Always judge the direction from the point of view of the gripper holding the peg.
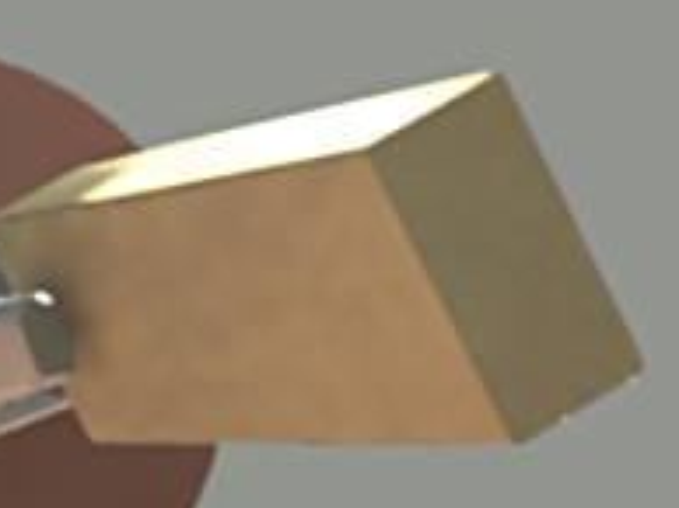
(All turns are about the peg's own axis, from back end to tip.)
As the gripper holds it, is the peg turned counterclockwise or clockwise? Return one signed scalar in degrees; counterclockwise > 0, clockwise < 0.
-8

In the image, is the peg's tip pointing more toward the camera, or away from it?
Toward
